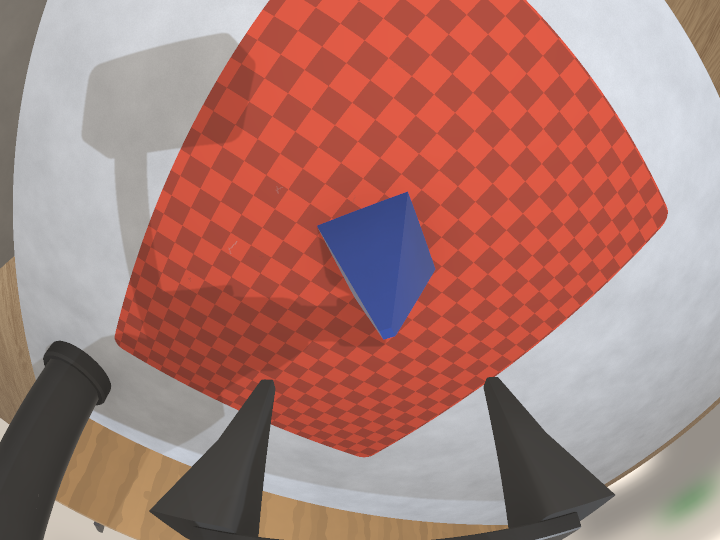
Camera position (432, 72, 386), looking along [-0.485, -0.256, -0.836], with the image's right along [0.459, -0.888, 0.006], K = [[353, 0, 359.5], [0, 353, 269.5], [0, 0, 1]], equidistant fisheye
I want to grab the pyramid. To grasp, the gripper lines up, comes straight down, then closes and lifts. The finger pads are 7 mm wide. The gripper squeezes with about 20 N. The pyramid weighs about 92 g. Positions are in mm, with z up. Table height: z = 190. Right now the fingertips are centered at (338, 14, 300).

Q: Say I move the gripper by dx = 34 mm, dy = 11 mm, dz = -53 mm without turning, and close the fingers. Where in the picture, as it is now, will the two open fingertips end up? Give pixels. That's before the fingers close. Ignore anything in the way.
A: (296, 240) and (480, 242)

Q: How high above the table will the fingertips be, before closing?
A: 56 mm

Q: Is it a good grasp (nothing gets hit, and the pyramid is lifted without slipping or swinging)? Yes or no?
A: No

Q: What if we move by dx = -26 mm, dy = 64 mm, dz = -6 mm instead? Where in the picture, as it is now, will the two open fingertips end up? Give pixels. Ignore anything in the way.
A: (131, 352) and (313, 365)

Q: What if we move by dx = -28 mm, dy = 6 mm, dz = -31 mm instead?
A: (257, 361) and (426, 363)

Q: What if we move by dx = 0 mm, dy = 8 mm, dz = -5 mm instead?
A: (258, 367) and (469, 367)

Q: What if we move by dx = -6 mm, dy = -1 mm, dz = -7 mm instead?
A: (274, 380) and (473, 378)
